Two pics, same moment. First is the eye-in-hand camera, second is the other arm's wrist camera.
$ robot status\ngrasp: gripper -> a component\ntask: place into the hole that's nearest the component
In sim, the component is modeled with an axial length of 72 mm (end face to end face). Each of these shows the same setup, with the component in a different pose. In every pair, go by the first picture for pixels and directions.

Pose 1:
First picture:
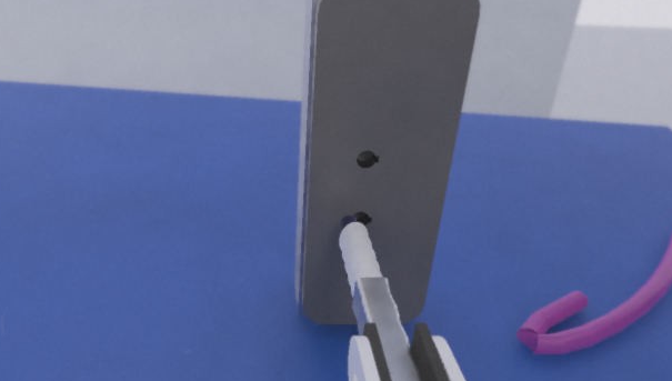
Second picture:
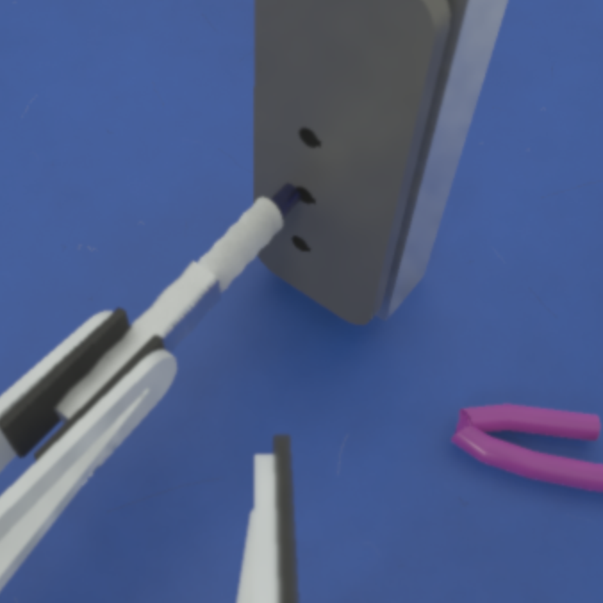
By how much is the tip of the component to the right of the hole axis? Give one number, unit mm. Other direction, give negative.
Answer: -3.3

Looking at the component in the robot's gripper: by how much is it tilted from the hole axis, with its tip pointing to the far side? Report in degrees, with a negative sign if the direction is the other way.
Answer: -3

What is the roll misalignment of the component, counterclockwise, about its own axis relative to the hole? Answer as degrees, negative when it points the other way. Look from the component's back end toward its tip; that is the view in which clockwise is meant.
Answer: 0
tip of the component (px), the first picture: (348, 221)
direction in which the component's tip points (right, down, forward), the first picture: [-0.02, -0.53, 0.85]
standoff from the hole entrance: 0.3 mm

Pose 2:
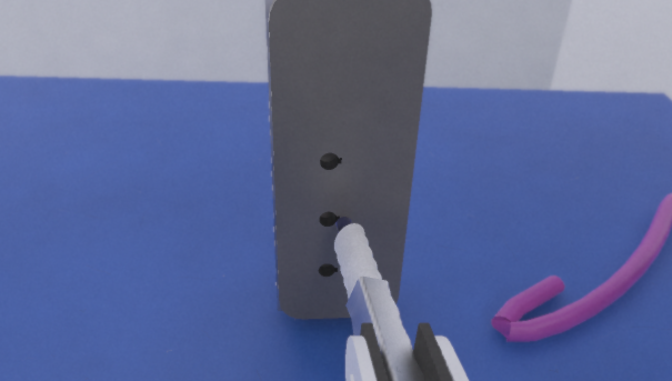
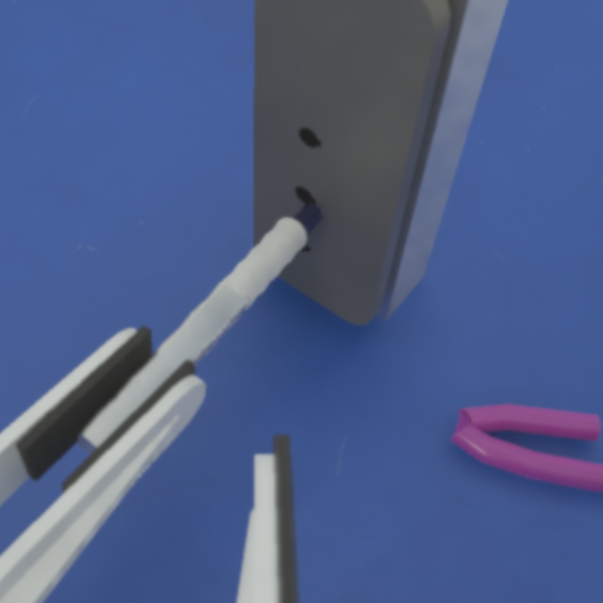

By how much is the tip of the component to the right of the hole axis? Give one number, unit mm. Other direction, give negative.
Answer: 4.1

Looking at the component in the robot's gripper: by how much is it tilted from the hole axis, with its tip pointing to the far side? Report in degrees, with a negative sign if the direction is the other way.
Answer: 0

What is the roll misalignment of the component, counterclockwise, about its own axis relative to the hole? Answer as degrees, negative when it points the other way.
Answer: -18
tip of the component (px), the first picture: (343, 223)
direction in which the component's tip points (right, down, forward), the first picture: [-0.04, -0.52, 0.85]
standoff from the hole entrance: 2.1 mm
